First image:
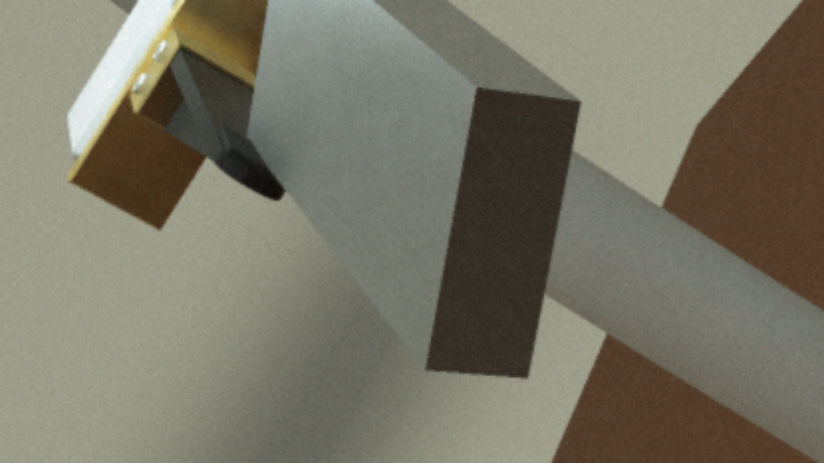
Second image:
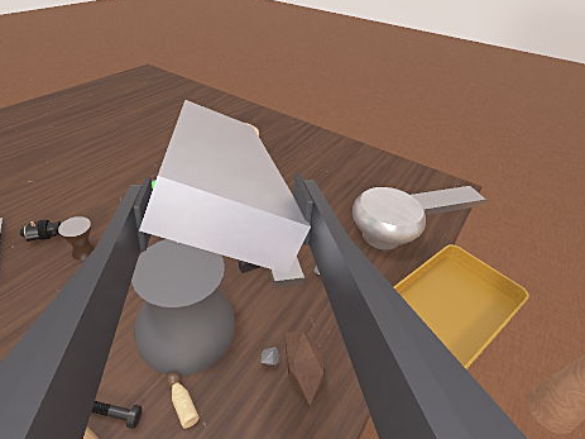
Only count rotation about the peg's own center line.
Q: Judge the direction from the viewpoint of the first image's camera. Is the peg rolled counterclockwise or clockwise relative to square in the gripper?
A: Counterclockwise
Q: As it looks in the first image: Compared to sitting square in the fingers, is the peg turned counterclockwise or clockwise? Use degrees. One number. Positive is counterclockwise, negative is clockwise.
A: 22
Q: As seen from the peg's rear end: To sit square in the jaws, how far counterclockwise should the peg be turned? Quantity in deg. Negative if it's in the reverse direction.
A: 22
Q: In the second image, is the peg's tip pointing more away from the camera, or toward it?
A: Away
